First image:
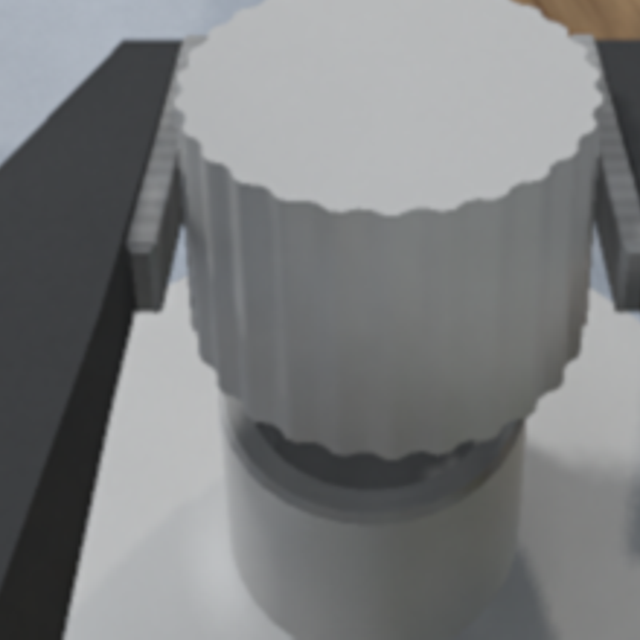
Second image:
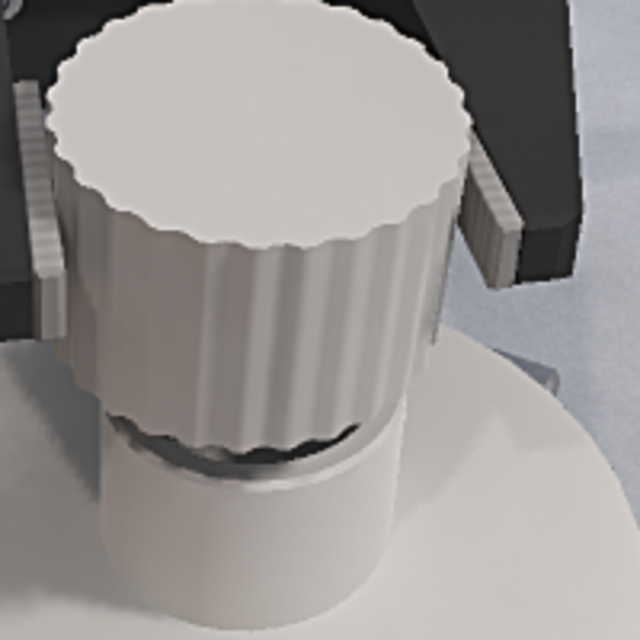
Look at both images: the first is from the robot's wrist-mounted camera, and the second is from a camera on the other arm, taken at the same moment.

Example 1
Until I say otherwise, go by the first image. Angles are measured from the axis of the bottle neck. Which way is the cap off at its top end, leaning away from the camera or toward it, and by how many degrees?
Away from the camera, 4°
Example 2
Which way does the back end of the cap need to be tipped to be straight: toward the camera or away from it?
The back end needs to be tipped toward the camera.
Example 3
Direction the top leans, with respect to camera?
Away from the camera.
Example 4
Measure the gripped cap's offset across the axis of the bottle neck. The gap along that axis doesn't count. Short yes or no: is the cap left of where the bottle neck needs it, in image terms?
No
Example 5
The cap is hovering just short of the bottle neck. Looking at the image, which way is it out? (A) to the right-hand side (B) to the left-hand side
A
